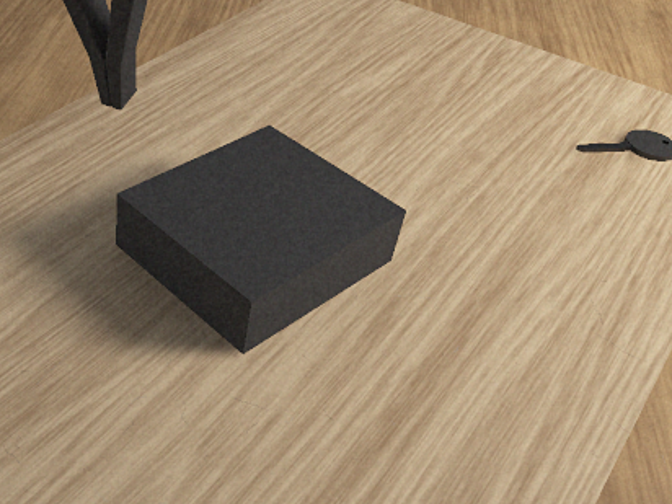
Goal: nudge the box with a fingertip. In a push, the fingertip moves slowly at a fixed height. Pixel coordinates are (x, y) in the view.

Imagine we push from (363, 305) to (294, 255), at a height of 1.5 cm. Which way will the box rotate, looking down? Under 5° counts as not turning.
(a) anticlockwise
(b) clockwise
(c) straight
c
